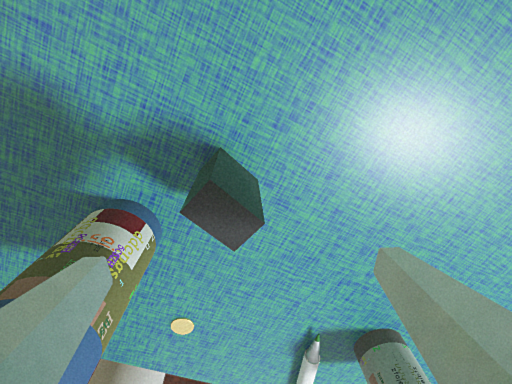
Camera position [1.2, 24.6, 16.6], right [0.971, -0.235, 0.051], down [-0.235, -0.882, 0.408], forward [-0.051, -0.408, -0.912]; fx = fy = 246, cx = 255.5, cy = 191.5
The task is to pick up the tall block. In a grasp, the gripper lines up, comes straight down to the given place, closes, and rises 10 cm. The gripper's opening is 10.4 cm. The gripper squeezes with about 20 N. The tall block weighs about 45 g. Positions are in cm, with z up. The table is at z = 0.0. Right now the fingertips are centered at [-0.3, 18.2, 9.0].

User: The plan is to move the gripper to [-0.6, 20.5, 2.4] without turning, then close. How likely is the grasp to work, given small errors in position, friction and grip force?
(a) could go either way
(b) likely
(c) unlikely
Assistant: c

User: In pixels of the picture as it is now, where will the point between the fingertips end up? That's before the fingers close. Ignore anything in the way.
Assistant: [230, 161]

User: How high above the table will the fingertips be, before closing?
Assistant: 2.4 cm

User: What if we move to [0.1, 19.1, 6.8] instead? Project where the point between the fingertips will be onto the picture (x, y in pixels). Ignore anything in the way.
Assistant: [248, 214]

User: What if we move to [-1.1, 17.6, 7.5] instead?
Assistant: [232, 256]

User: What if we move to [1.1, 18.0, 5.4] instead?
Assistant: [272, 215]

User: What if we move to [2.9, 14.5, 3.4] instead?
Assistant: [306, 239]
